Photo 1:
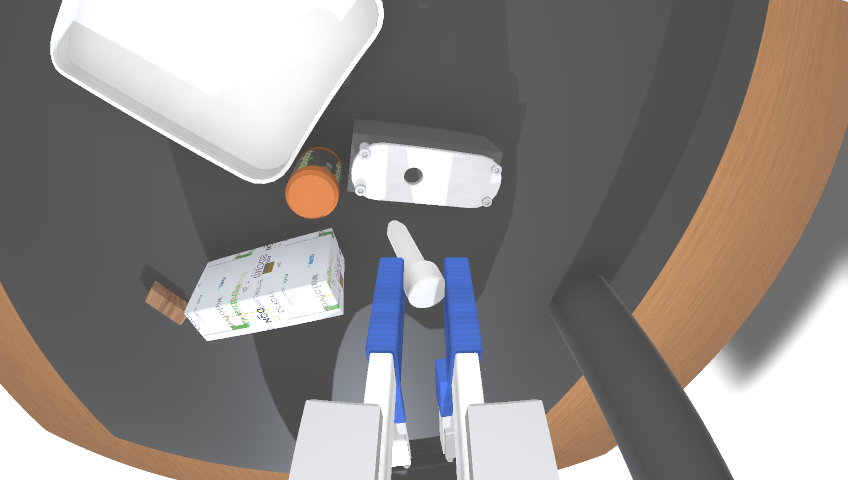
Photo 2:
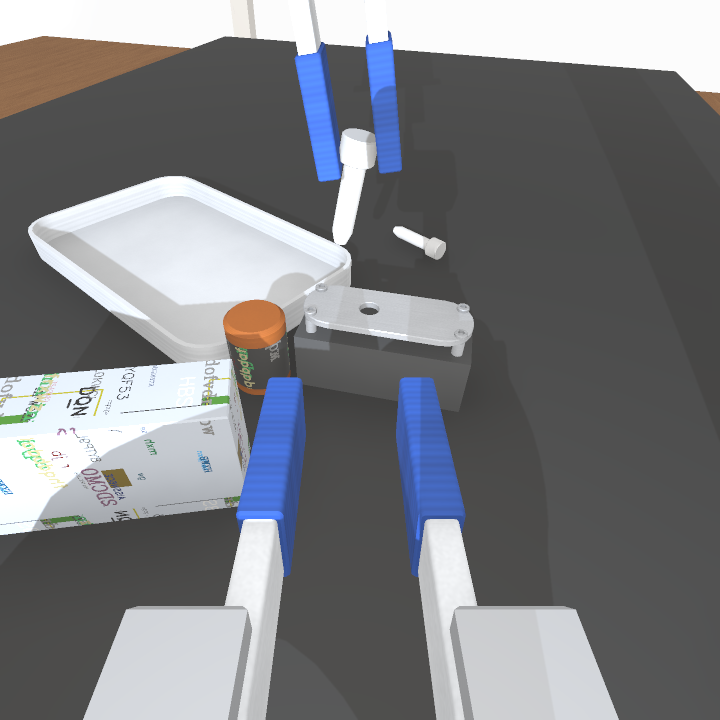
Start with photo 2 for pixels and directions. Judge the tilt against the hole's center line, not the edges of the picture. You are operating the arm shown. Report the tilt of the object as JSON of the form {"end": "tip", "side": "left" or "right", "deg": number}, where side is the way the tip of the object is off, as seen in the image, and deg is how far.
{"end": "tip", "side": "left", "deg": 10}
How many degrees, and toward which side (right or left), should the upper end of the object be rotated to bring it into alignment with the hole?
10° to the left
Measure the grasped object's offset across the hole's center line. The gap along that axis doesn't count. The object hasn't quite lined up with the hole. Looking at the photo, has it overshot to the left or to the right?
It has overshot to the left.
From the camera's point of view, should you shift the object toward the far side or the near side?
The far side
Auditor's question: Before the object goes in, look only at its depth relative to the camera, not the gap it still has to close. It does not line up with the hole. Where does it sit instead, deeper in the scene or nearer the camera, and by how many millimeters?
Nearer the camera, 4.8 mm
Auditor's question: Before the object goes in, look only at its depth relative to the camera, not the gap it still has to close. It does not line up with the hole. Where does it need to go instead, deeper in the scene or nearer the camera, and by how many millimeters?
Deeper in the scene, 4.8 mm
